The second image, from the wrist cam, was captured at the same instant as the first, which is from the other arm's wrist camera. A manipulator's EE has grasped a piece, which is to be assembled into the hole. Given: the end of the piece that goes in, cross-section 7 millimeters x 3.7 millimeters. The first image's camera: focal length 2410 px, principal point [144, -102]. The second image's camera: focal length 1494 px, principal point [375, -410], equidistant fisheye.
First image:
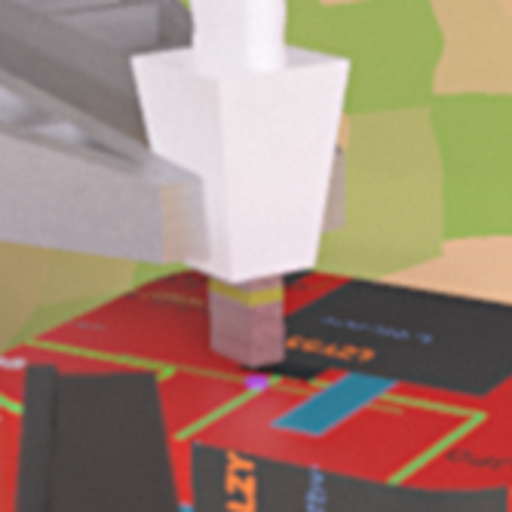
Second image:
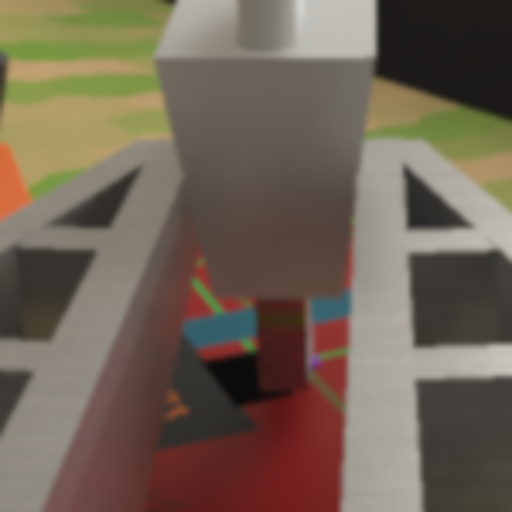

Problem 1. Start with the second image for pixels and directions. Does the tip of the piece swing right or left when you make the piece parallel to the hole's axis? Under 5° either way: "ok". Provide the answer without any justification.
ok
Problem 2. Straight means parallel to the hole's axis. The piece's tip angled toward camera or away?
away
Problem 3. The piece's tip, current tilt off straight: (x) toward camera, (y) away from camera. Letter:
y
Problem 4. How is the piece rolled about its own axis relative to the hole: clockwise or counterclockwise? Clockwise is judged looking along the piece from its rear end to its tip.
clockwise
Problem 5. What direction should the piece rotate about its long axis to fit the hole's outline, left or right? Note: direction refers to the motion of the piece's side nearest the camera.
right
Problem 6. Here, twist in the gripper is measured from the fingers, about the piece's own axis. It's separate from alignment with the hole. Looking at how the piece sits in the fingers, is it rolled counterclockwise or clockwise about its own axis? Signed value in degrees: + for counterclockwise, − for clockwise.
0.0
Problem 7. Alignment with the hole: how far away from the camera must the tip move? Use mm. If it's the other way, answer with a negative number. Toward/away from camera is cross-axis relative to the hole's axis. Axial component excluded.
+1.7
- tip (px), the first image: [247, 355]
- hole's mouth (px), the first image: [284, 368]
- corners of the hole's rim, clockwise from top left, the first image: [236, 368], [260, 354], [331, 368], [308, 382]
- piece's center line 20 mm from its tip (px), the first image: [241, 153]
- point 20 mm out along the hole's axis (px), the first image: [282, 169]
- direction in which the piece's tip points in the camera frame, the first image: [0.03, 0.99, 0.12]
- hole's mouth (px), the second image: [246, 377]
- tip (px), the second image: [287, 369]
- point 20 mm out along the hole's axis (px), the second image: [234, 149]
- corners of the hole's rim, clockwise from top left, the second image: [201, 361], [255, 350], [293, 394], [236, 406]
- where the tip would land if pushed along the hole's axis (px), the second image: [287, 386]
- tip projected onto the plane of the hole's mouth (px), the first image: [247, 371]
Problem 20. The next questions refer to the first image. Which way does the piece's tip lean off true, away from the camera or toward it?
Toward
